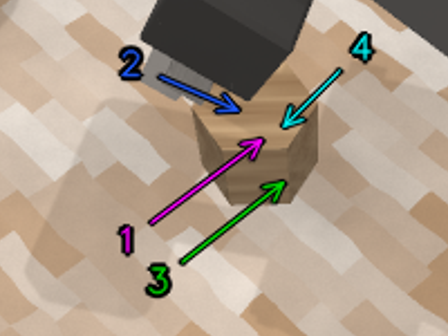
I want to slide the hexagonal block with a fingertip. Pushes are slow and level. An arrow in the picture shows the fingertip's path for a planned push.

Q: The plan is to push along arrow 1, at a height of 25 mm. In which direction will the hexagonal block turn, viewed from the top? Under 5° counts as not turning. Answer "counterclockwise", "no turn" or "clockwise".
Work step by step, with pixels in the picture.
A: The push goes from (151, 222) to (260, 140).
In the picture, it goes mostly right.
The center of mass is at (257, 134). Projected to the push's height, it's at (256, 124).
The push's line passes below the center of mass.
Pushing right, below the center of mass, turns it counterclockwise.
Answer: counterclockwise
